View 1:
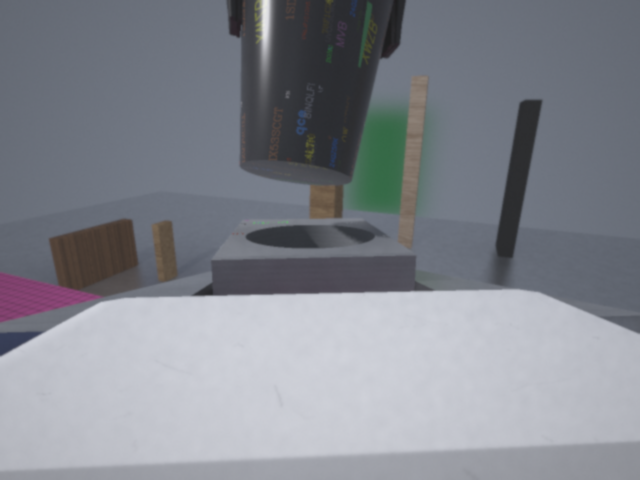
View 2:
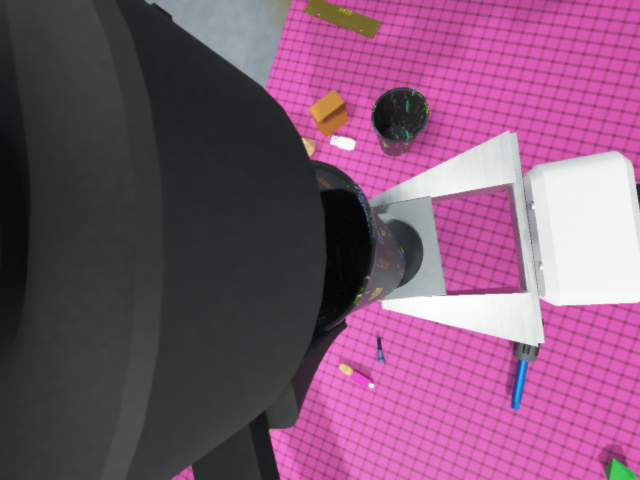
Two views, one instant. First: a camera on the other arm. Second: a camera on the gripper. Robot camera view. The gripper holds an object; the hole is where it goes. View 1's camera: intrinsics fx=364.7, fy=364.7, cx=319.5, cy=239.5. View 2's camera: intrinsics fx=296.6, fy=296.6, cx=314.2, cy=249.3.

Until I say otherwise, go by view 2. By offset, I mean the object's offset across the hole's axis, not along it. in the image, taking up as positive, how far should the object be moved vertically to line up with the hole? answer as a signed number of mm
+6.2 mm
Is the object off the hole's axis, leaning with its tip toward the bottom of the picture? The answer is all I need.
yes
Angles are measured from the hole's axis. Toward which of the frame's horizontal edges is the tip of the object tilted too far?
Toward the bottom edge
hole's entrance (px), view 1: [310, 234]
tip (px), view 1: [296, 174]
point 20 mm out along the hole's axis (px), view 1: [310, 183]
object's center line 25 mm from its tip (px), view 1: [303, 112]
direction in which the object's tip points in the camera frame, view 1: [-0.12, 0.99, -0.01]
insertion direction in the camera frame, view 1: [0.00, 0.98, 0.20]
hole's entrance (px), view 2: [382, 251]
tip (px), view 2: [366, 262]
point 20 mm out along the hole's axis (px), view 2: [379, 252]
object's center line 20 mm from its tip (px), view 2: [353, 259]
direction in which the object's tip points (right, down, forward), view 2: [0.50, 0.11, 0.86]
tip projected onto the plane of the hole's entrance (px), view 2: [371, 261]
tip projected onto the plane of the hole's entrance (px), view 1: [297, 231]
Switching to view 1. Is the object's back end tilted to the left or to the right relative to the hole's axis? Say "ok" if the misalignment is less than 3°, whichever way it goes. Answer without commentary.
right
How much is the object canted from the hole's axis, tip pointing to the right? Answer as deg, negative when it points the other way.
-7
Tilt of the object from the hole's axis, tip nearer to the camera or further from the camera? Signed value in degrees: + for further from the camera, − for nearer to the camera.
-12
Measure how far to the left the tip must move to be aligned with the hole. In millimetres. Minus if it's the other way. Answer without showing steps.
-5.4
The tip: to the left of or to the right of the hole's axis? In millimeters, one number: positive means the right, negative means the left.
-5.4
